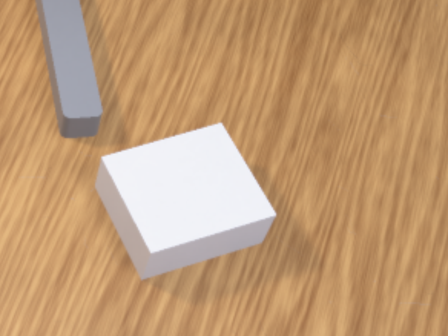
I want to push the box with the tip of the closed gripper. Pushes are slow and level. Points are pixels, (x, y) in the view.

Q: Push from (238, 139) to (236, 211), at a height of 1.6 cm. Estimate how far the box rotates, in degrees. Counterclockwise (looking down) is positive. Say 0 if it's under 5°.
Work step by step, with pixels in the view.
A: In the view, it goes mostly down.
The center of mass is at (182, 200).
The push's line passes right of the center of mass.
Pushing down, right of the center of mass, turns it clockwise.
Answer: -17
